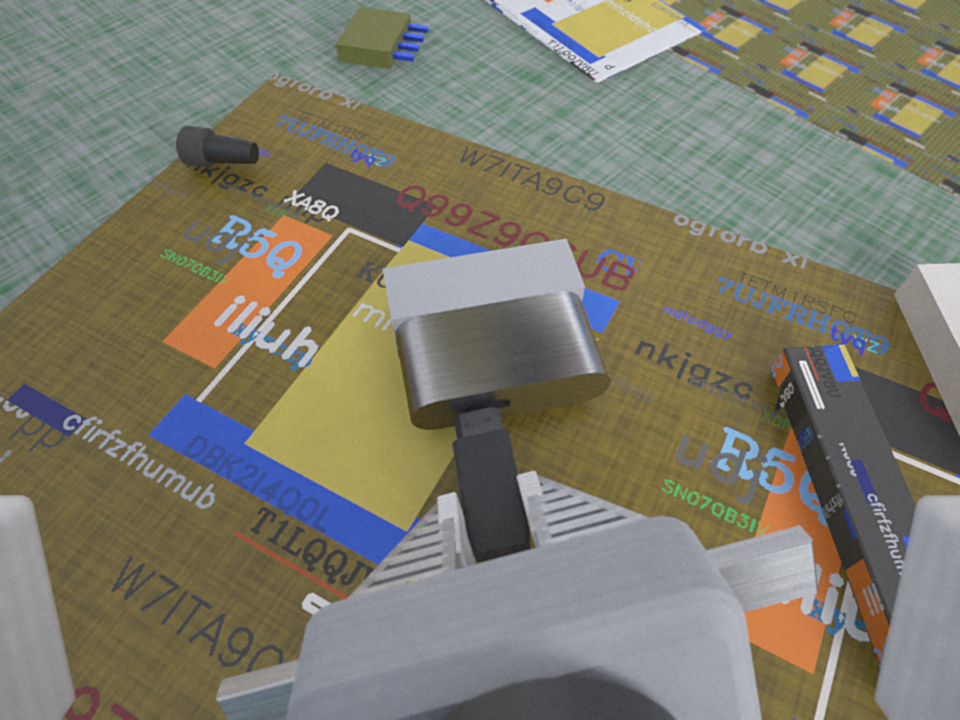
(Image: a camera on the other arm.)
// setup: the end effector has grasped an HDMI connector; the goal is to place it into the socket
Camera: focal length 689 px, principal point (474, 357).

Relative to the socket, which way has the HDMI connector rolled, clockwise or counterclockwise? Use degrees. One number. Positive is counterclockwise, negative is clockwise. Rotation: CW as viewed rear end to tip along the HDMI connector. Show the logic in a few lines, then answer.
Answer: Across its tip, its midline runs from (453, 418) to (498, 408)
Matched to the socket, that would run from (453, 417) to (498, 410)
So it's rolled about 9° counterclockwise
Answer: 9

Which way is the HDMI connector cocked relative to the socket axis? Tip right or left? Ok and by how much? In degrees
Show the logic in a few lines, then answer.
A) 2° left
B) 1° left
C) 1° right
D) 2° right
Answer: Tip at (476, 413)
30 mm back along its center line: (493, 507)
If it were straight, that would be at (498, 506)
The difference has a component of 4.6 px left
At about 3.6 px/mm, that's 4.6 / 3.6 = 1.3 mm
Its rear end leans asin(1.3 / 30) = 2° that way, so its tip points right
Answer: D

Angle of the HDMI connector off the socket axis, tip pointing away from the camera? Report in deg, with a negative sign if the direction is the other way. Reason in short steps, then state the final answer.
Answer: Tip at (476, 413)
30 mm back along its center line: (493, 507)
If it were straight, that would be at (498, 506)
The difference has a component of 0.2 px toward the camera
At about 1.3 px/mm, that's 0.2 / 1.3 = 0.2 mm
Its rear end leans asin(0.2 / 30) = 0° that way
Answer: 0

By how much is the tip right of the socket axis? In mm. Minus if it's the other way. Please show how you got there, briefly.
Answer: Tip at (476, 413), socket at (487, 406)
Gap along the axis ≈ 1.8 mm
Pushed straight in, it lands at (474, 408)
Its miss has a component of 12.5 px left
Scale that way ≈ 3.3 px/mm
Offset = 12.5 / 3.3 = 3.8 mm
Answer: -3.8
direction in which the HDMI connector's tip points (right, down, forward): [-0.16, -0.82, 0.55]
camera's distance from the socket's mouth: 21.0 cm
